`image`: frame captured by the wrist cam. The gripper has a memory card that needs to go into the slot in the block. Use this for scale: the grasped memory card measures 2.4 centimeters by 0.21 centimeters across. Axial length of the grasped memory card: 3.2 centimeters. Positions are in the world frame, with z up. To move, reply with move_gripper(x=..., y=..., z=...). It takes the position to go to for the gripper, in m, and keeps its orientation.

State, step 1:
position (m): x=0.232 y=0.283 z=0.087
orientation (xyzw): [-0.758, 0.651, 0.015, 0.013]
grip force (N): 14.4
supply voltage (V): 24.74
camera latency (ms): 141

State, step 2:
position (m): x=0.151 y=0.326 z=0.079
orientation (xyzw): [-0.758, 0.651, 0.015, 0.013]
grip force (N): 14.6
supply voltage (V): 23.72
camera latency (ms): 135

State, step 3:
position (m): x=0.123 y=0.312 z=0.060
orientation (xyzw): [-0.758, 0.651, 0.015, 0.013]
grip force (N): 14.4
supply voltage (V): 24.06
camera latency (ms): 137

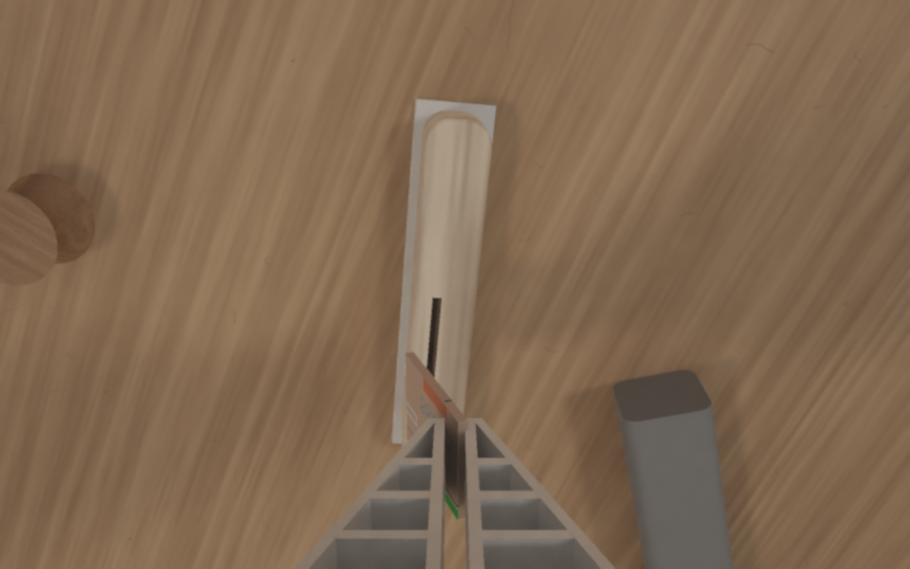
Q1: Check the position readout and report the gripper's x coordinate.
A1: 0.123 m
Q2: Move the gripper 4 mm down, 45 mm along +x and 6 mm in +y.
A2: move_gripper(x=0.168, y=0.318, z=0.056)
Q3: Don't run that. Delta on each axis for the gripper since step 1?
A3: x=-0.109 y=0.029 z=-0.027
